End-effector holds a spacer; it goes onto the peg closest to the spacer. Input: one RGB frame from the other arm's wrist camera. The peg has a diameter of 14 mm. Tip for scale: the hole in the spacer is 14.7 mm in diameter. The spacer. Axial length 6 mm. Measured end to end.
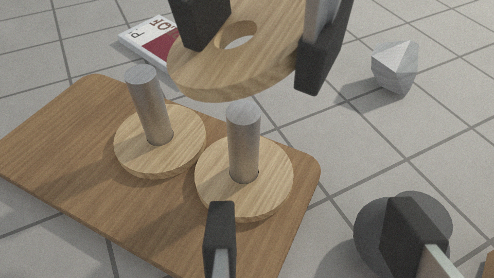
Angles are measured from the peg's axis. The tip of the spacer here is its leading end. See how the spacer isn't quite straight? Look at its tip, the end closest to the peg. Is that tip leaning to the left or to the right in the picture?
Right

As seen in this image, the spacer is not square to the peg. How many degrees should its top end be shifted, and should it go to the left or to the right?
20 degrees, to the right

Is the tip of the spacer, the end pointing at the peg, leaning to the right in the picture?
Yes

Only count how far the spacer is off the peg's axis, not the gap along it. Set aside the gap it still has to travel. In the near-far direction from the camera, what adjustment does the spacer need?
Move it nearer the camera.

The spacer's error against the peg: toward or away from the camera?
Away
